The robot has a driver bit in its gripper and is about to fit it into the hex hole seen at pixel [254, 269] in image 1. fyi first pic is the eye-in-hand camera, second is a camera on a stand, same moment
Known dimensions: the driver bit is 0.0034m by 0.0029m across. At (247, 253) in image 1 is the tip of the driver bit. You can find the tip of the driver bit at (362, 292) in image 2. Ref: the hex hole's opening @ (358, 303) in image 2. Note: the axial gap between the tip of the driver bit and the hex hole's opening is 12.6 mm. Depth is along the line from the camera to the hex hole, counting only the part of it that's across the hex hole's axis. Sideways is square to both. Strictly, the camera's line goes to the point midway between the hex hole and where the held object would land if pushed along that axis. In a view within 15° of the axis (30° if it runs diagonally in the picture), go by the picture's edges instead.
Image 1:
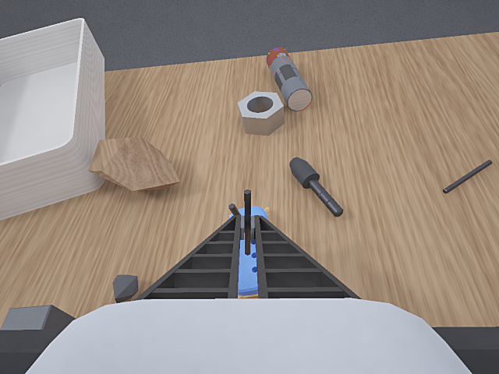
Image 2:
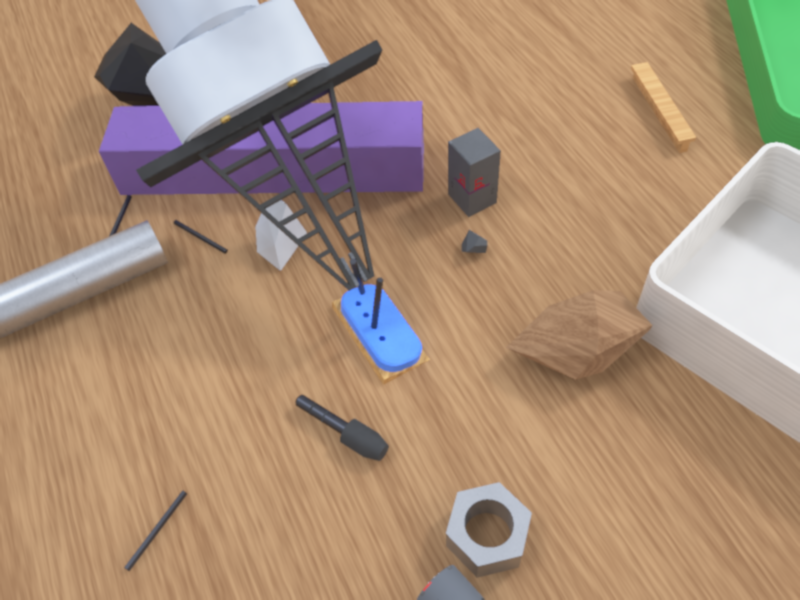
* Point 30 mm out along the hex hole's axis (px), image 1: (235, 242)
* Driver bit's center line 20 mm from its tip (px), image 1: (247, 224)
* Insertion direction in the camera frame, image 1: [0.31, 0.60, 0.73]
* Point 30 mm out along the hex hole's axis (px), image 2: (362, 264)
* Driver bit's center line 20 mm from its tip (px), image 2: (357, 277)
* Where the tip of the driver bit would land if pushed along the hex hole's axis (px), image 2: (360, 308)
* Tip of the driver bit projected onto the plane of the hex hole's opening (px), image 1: (255, 263)

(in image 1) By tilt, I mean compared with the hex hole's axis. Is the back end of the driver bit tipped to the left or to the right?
right

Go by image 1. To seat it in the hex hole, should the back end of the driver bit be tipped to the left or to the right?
left

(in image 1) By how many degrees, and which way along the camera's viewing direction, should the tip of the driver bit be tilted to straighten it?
2° away from the camera

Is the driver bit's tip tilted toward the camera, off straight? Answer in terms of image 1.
Yes.

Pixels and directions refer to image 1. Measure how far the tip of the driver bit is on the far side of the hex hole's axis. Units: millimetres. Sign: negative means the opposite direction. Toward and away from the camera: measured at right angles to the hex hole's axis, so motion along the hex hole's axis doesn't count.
2.6

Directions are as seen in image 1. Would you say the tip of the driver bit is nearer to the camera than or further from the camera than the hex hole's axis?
Further

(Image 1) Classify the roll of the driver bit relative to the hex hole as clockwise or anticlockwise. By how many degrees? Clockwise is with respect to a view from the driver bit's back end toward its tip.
Can't tell exactly from this view: somewhere between 31° clockwise and 7° anticlockwise. I'd look again from closer, or from another side.

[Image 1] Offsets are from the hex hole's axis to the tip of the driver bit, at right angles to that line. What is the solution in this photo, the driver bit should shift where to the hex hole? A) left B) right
A
